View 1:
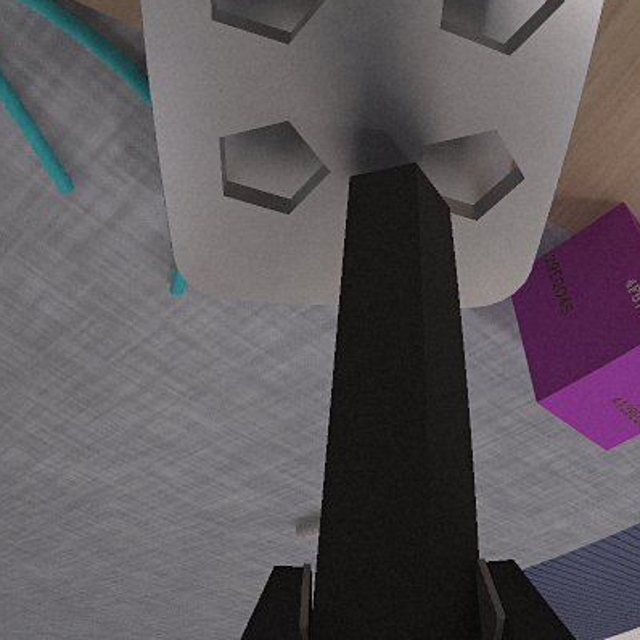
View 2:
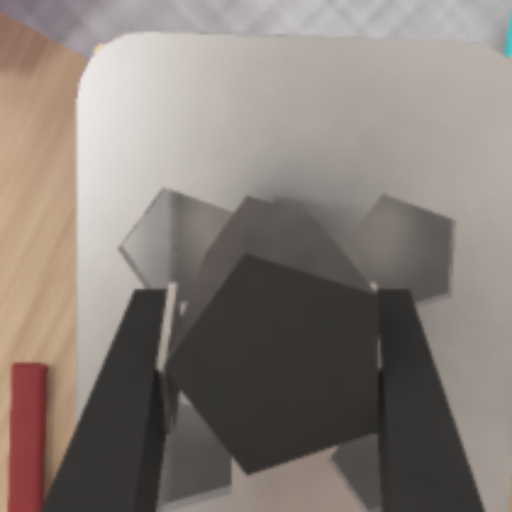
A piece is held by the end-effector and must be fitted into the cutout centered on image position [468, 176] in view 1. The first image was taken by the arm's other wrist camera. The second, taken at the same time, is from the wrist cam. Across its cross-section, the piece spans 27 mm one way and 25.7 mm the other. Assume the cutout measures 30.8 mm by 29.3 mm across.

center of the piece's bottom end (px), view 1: (394, 205)
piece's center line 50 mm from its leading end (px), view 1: (394, 362)
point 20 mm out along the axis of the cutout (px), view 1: (480, 224)
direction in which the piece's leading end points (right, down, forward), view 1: [0.06, -0.58, 0.81]
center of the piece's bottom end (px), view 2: (266, 253)
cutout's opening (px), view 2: (183, 250)
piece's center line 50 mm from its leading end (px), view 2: (270, 283)
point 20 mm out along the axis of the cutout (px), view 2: (172, 260)
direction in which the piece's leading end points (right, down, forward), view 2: [-0.06, -0.13, 0.99]
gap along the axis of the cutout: 11.5 mm
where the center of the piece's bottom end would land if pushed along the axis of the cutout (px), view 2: (267, 247)
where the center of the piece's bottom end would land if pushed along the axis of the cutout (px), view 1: (391, 177)
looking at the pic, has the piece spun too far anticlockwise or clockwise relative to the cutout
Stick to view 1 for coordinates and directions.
anticlockwise
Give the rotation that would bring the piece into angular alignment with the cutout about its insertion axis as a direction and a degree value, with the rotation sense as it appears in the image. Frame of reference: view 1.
clockwise 2 deg
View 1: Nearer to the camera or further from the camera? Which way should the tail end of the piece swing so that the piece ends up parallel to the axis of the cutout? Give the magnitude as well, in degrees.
further, 1°
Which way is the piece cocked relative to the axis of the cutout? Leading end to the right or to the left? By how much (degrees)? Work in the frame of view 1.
right, 3°
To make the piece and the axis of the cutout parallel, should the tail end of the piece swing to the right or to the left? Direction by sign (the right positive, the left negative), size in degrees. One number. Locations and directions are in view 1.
3
